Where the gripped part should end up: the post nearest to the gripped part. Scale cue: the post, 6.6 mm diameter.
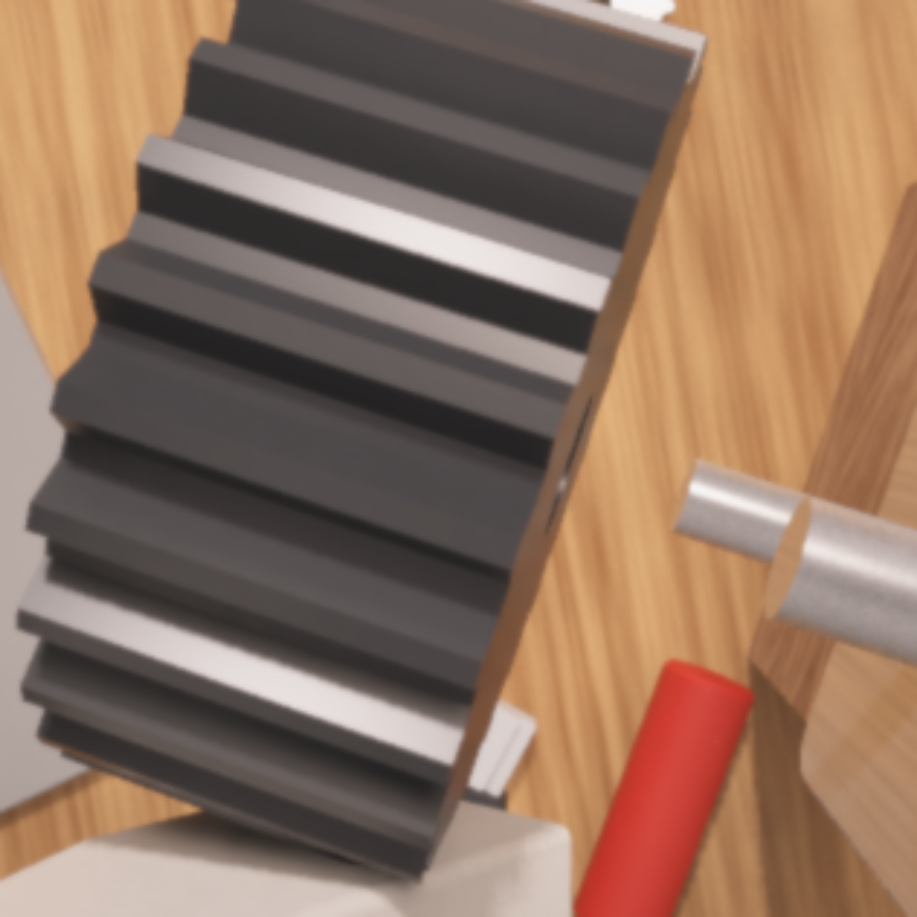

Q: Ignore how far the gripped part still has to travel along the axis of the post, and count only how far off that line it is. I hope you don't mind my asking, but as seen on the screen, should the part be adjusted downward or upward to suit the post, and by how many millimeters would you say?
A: Downward, 1.0 mm

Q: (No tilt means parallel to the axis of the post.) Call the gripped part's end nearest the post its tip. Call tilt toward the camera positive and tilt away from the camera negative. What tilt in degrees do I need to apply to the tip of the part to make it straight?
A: -4.8°

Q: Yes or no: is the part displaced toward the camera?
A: Yes
